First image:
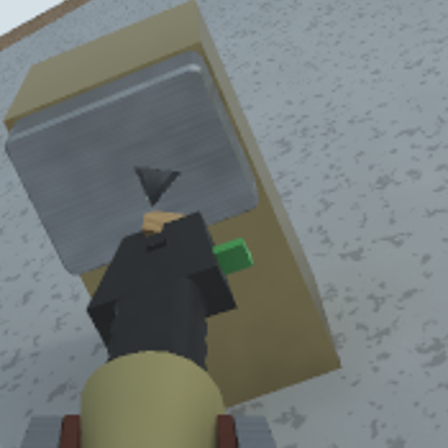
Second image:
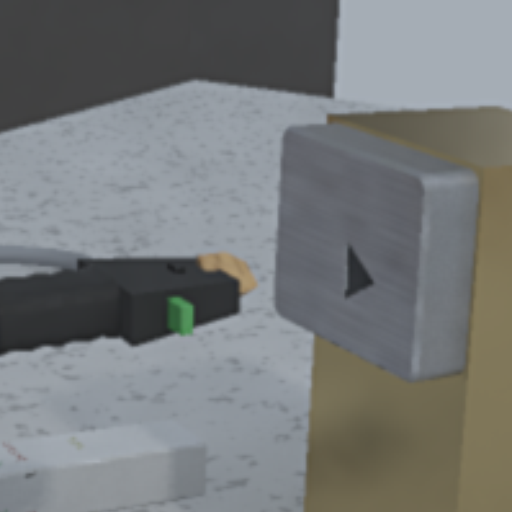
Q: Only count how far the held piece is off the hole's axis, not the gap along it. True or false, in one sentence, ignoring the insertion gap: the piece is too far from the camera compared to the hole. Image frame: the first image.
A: False, it is not too far from the camera.
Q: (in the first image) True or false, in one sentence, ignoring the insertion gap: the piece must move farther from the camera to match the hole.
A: True, it must move farther from the camera.
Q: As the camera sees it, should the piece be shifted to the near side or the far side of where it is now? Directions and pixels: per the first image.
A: the far side
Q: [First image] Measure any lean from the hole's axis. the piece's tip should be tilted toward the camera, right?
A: no
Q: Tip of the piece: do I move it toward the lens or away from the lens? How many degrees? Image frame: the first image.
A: Away from the lens, 4.5°
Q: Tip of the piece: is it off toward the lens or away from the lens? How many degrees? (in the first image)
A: Toward the lens, 4.5°
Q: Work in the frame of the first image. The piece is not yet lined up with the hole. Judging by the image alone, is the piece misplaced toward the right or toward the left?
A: Toward the right
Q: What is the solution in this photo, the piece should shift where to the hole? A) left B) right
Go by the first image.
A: A
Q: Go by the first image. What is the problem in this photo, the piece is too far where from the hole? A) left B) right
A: B
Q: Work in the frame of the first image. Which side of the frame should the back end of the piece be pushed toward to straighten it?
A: Right
